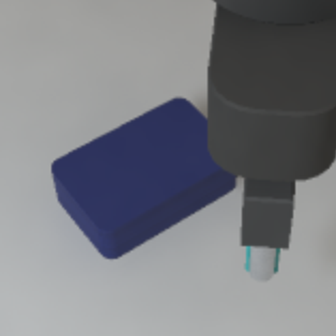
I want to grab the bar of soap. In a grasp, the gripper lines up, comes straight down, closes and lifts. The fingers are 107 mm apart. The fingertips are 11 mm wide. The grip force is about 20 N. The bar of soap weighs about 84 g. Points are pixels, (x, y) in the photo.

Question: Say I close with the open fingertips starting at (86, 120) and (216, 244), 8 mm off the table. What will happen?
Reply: It's held firmly, and lifts cleanly.
